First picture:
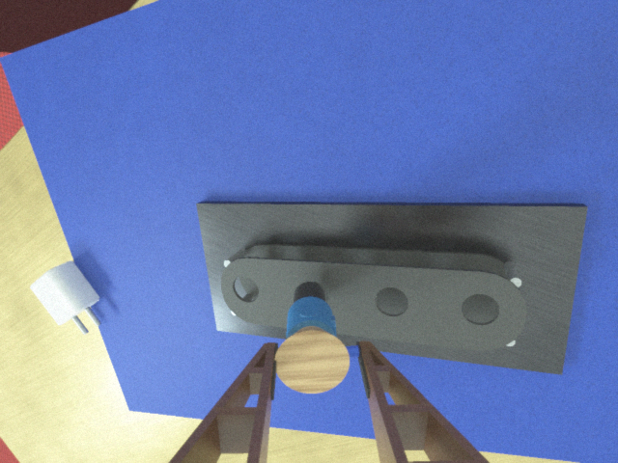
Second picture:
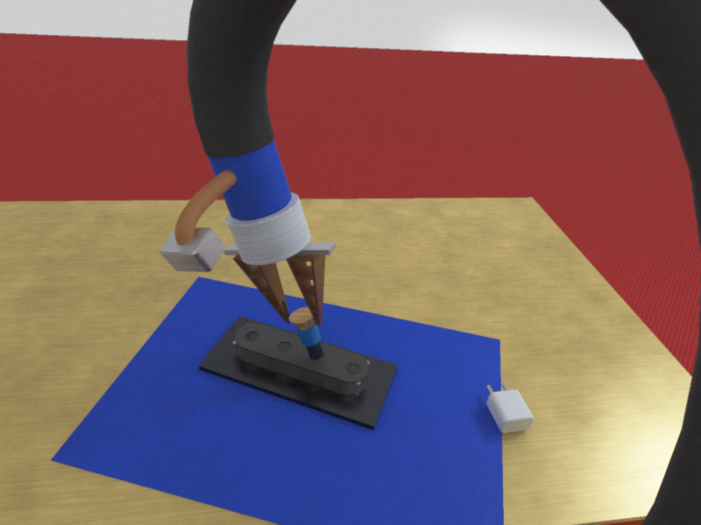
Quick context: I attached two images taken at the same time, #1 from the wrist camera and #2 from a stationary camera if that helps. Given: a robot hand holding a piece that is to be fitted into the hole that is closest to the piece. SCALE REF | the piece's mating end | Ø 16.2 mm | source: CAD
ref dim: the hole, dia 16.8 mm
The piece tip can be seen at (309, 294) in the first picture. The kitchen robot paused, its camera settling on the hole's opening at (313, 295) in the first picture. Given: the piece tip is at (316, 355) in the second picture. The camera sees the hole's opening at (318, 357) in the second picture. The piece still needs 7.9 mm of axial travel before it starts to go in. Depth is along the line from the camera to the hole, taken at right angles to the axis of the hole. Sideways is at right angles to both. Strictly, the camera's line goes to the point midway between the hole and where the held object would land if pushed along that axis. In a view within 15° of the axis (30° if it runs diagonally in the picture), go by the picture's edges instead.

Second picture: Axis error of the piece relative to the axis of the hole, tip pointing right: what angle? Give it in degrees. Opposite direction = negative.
17.8

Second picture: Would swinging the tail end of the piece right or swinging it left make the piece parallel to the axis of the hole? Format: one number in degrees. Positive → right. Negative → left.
17.8

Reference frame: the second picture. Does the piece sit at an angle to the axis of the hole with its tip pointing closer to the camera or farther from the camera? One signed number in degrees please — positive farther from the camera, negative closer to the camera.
-7.8

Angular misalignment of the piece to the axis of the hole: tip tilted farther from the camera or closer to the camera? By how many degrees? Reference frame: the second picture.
Closer, 7.8°

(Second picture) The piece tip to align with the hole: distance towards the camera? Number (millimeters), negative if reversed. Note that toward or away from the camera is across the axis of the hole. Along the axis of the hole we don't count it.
-3.9

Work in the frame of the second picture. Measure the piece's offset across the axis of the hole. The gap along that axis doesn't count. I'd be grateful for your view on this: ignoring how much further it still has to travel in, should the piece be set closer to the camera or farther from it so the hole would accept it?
farther

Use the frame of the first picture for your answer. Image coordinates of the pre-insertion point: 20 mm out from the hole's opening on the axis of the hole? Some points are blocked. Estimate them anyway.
(301, 313)

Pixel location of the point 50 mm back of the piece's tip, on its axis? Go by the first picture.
(311, 353)

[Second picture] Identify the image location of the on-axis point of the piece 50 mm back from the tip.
(304, 319)

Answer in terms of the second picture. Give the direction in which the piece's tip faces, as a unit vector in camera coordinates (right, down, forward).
[0.24, 0.85, 0.47]

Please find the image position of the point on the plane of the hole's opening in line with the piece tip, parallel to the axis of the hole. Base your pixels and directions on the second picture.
(316, 360)

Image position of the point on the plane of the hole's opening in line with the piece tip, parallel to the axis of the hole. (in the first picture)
(313, 288)

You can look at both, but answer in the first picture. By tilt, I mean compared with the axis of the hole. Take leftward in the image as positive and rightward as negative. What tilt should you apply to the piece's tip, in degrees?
-16.4°

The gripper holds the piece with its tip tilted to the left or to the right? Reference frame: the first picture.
The tip is tilted to the left.

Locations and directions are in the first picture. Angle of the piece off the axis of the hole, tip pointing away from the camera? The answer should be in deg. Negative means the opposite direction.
10.4

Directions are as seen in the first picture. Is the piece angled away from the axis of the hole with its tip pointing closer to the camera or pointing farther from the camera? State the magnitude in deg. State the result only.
Farther, 10.4°
